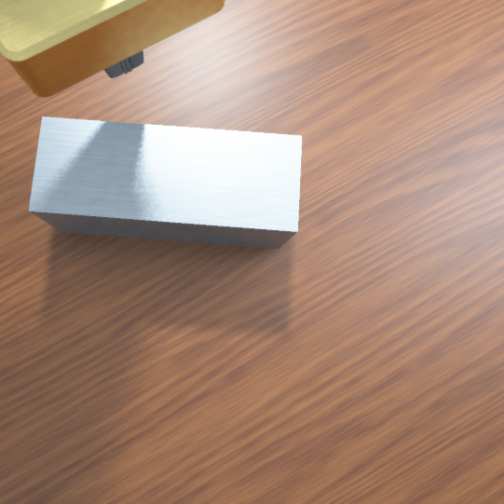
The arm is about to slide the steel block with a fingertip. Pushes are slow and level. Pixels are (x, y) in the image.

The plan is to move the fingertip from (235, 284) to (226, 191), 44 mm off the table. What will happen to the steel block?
It slides, and turns counterclockwise by about 25° (seen from above).
